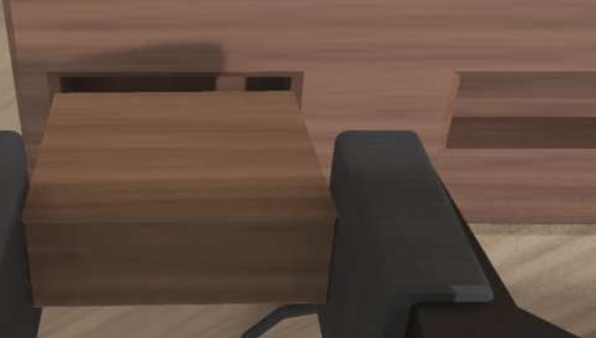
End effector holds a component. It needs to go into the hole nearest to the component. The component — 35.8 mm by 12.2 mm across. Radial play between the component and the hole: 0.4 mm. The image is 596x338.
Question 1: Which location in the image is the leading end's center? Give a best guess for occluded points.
(174, 128)

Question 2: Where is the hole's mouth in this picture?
(175, 118)

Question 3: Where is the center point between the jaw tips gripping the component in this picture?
(179, 224)

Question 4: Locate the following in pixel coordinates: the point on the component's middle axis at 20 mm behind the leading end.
(177, 189)

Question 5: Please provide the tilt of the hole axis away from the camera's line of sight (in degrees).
29

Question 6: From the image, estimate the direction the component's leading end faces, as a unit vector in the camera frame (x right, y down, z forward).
[-0.02, -0.54, 0.84]

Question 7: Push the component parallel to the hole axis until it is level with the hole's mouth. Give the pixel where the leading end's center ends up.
(175, 110)

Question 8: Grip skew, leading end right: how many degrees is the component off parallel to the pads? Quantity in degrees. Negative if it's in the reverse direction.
-1

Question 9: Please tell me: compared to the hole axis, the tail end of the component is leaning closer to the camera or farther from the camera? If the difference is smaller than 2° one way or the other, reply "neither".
closer

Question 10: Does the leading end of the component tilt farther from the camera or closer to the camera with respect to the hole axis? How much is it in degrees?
6° farther

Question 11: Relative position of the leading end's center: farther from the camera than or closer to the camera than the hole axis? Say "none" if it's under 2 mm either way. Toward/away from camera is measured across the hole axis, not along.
none

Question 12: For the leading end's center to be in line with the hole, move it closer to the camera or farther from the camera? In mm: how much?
1.6 mm farther

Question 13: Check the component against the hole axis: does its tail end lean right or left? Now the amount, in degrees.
2° right
